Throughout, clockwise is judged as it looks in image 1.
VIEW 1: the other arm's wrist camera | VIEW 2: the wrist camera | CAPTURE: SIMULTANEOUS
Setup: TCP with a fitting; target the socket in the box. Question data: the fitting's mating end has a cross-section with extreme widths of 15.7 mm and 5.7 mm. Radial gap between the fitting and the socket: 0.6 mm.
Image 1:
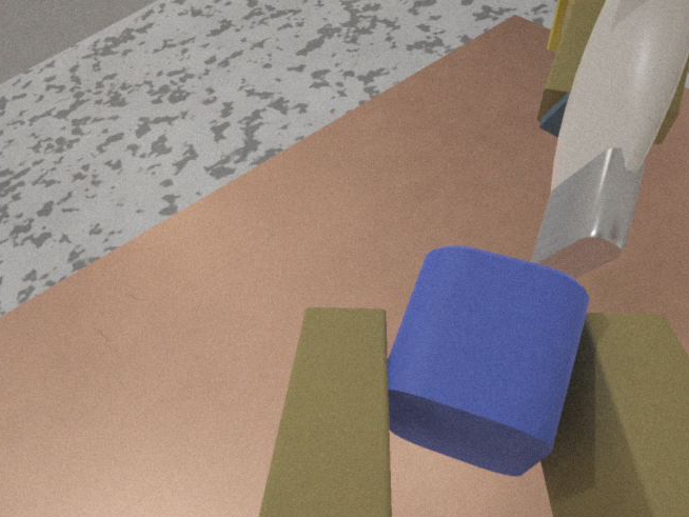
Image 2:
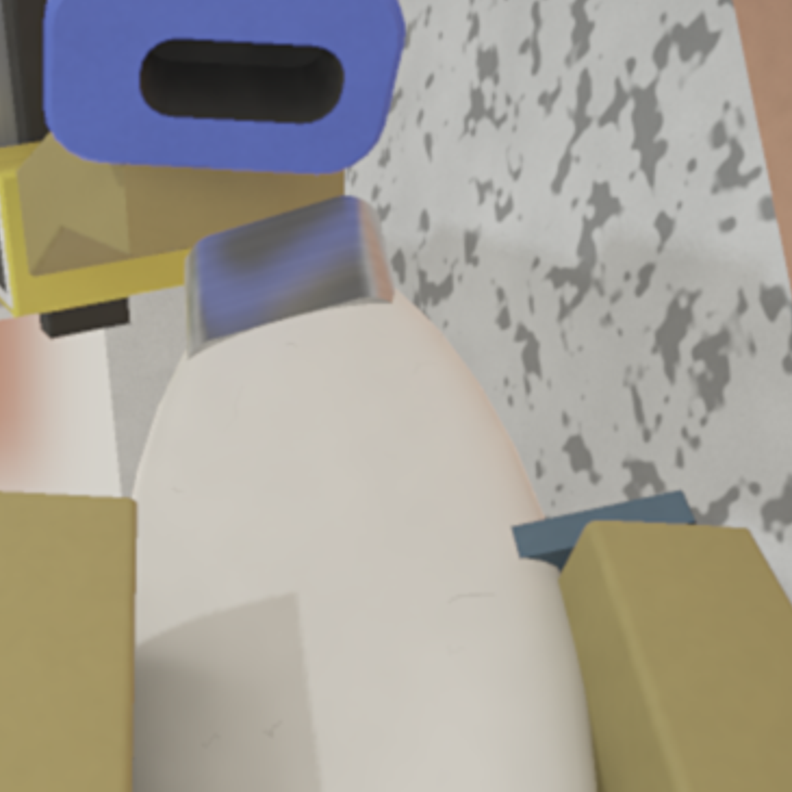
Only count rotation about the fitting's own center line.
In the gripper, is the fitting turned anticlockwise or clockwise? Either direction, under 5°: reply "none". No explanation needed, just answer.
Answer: Clockwise
